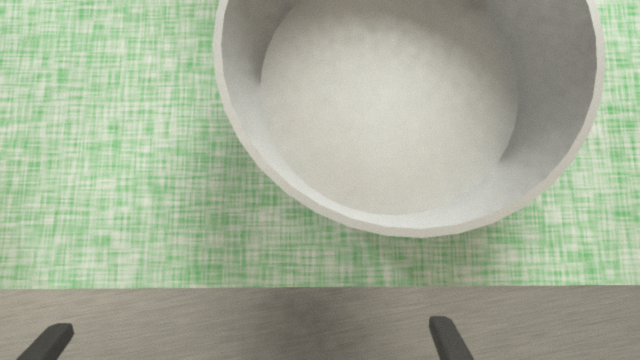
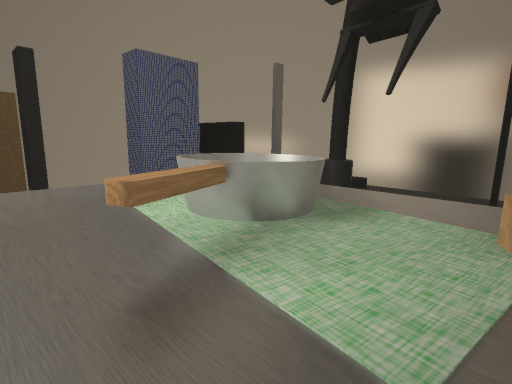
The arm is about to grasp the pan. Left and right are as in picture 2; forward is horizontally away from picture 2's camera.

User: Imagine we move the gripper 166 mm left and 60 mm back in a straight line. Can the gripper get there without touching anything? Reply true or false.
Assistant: true
